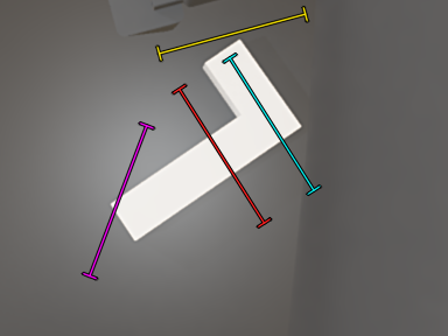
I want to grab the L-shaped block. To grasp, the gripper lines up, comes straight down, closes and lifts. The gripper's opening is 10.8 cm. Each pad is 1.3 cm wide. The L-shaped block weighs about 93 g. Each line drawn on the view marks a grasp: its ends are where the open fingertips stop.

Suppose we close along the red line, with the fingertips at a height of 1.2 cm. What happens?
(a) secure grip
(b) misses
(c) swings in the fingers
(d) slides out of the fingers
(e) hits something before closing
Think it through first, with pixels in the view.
Open fingertips: [179, 89] and [264, 223]
Way in: clear.
The fingers overlap it by 0.8 cm from their tips.
Width at the pads: 2.8 cm
Once gripped, the pads press on it head-on.
Weight: about 93 g
Center of mass: [213, 144], 0.9 cm horizontally from the middle of where it's gripped
The pads can hold that.
Answer: a
